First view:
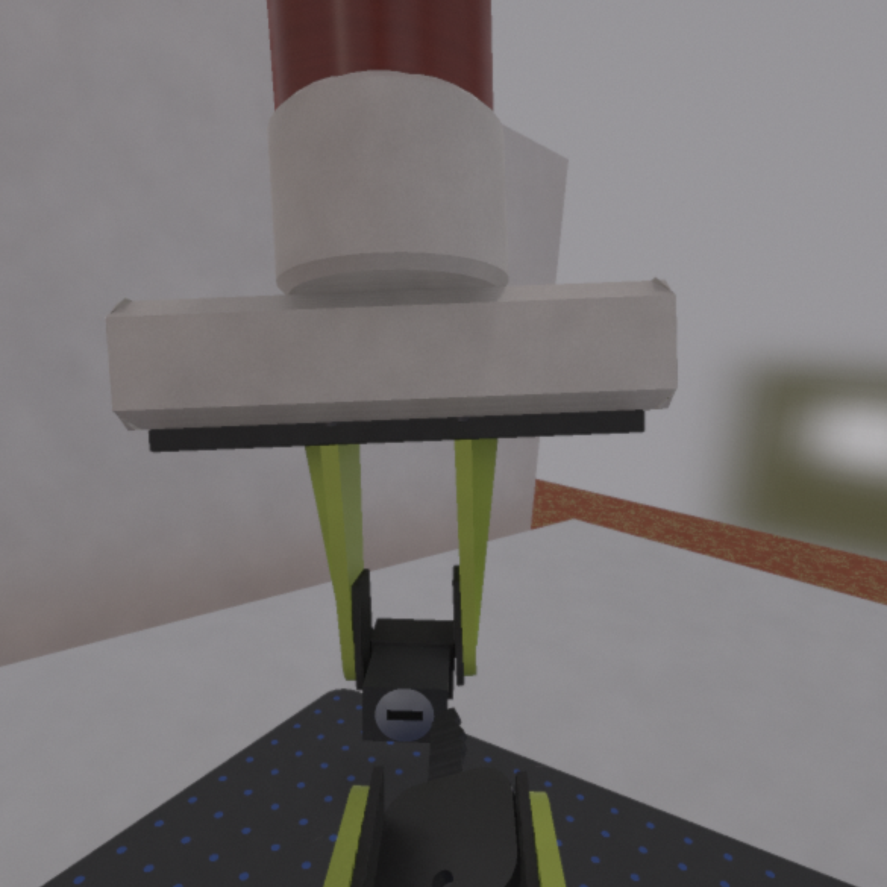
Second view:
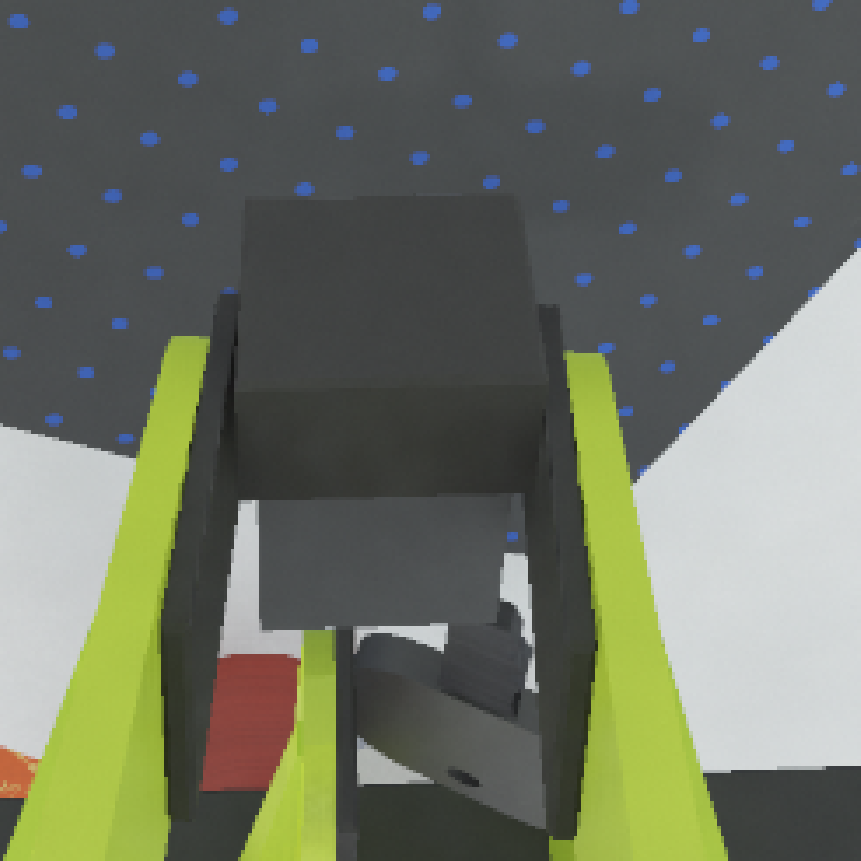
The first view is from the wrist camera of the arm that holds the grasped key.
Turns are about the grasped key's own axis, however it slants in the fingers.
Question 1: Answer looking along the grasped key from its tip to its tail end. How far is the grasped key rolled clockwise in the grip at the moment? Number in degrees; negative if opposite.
22

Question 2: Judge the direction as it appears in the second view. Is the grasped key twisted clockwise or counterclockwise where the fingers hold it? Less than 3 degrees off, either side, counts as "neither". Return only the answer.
Clockwise
